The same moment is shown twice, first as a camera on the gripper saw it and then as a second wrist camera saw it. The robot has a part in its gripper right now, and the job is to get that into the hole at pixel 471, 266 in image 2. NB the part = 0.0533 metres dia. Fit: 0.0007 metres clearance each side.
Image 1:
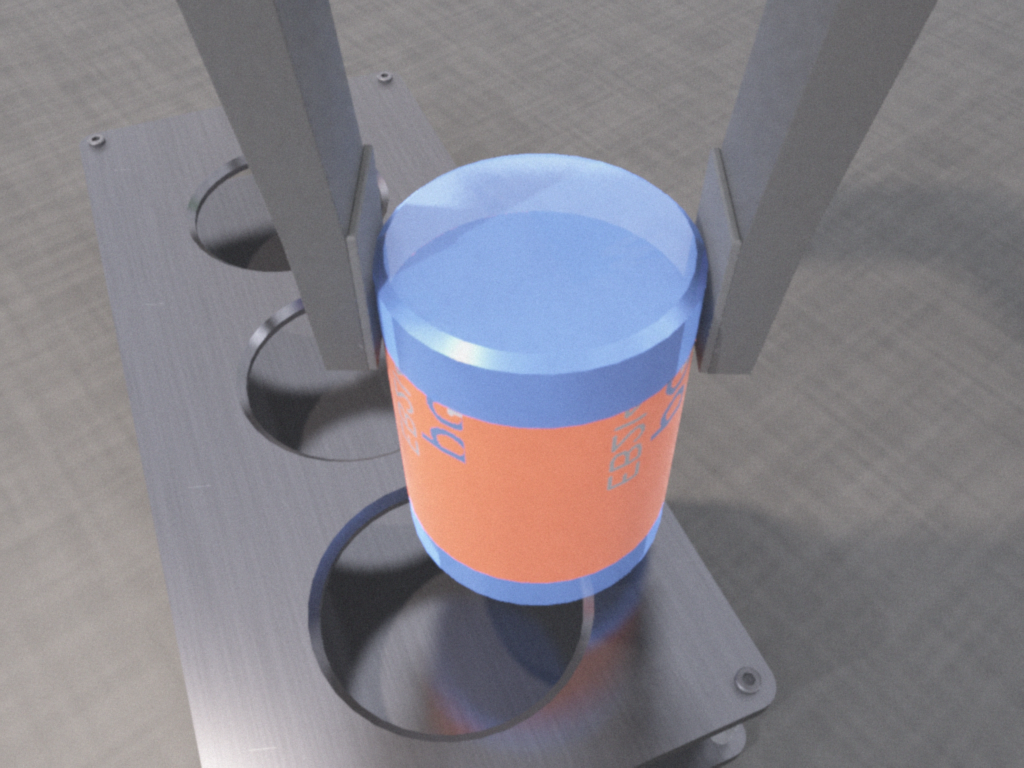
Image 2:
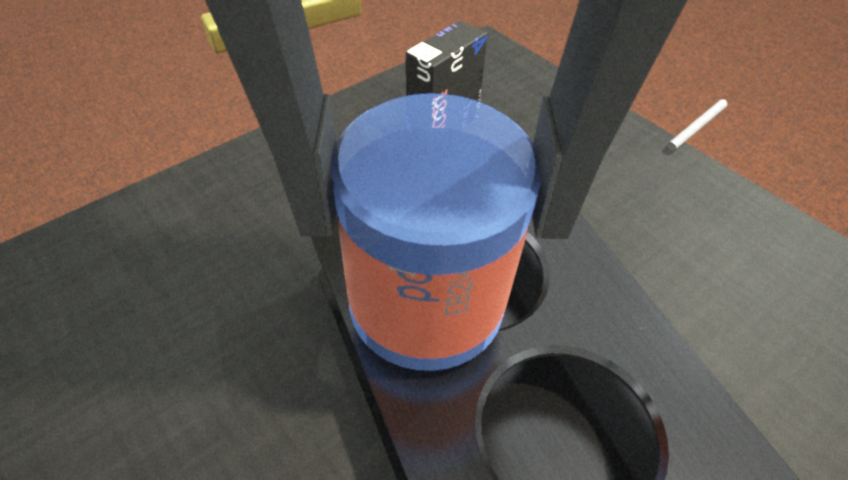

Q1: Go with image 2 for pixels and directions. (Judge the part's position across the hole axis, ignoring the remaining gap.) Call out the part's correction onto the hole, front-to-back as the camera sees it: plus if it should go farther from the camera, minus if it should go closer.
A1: +21.9 mm
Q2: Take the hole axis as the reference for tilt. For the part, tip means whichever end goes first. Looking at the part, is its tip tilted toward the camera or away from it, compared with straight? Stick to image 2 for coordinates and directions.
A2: away
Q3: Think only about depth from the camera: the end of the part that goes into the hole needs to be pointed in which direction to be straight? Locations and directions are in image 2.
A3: Toward the camera
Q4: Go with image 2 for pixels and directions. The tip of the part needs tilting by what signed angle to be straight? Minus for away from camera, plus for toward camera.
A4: +2.4°
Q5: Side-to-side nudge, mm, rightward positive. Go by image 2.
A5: 15.4 mm
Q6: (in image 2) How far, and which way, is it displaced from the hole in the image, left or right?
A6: 15.4 mm left
